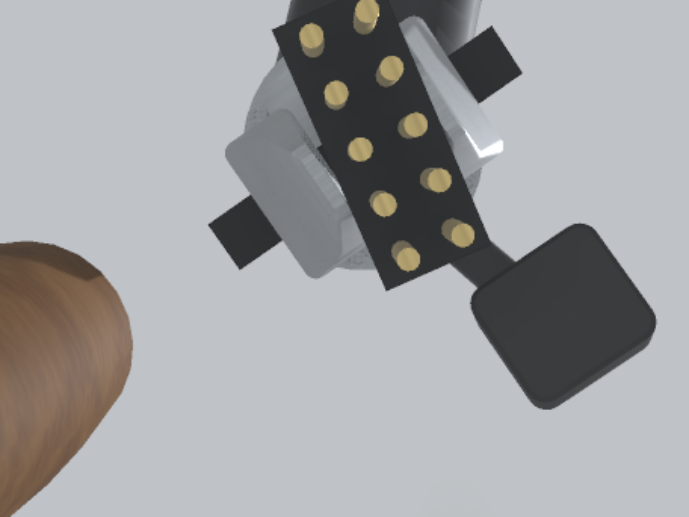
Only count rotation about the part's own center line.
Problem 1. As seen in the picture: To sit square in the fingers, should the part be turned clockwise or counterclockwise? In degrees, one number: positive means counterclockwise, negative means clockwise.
+11
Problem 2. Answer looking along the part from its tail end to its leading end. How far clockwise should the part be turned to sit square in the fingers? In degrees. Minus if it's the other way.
+11
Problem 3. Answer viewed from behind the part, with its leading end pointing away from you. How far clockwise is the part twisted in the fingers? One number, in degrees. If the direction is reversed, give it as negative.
-11
